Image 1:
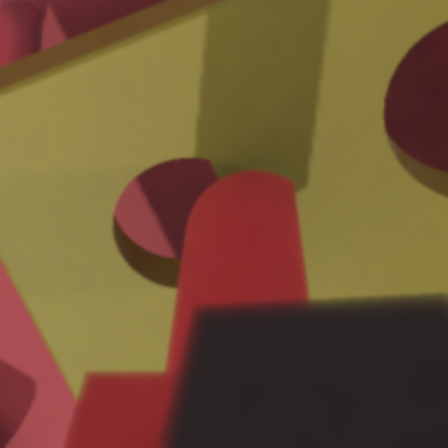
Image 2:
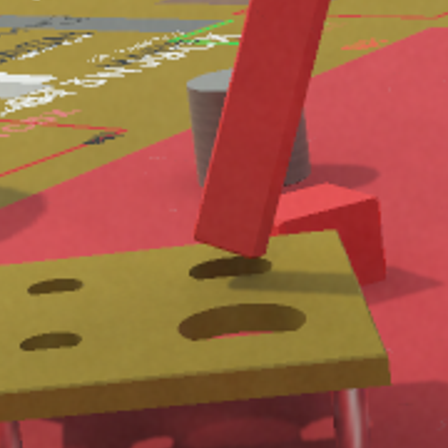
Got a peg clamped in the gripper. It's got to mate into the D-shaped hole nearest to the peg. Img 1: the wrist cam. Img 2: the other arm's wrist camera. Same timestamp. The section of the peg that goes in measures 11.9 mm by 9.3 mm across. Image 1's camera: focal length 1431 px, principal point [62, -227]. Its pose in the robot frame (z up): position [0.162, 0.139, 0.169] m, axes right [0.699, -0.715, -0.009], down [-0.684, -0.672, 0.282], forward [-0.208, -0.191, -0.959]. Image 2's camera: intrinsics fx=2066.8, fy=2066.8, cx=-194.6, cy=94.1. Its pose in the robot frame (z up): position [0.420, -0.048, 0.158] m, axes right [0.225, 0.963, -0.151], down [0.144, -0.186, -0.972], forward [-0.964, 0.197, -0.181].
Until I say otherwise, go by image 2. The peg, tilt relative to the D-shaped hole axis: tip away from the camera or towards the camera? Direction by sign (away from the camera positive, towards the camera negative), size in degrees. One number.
+0.8
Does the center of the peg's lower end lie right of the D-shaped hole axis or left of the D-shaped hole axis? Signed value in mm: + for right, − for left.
0.0
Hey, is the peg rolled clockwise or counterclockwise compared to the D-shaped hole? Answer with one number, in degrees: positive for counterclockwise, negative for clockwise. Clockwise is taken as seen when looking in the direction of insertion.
-20.4
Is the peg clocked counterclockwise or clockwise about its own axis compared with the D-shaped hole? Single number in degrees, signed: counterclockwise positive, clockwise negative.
-20.4
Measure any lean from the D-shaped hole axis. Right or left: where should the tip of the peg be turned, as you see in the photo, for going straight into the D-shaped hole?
right
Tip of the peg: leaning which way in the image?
Left
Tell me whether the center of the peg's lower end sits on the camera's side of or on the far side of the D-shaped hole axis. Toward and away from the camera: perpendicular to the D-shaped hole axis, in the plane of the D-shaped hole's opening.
camera's side
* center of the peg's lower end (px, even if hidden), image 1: [256, 239]
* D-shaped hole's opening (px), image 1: [188, 224]
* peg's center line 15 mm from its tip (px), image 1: [257, 297]
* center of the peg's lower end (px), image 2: [228, 246]
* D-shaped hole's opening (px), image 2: [230, 268]
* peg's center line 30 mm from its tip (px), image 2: [273, 66]
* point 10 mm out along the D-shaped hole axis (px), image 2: [223, 209]
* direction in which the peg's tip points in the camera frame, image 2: [-0.18, 0.95, 0.25]
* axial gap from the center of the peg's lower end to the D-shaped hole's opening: 5.5 mm
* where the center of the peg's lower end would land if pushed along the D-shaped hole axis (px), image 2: [232, 279]
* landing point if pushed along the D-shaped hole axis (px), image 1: [248, 202]
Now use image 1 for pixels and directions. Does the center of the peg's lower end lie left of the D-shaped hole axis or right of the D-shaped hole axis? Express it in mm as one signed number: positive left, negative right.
-5.6
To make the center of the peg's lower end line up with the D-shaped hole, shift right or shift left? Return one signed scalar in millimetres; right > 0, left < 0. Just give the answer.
-5.6
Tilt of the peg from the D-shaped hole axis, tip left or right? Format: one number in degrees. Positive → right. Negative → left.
+3.6
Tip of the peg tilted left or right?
Right
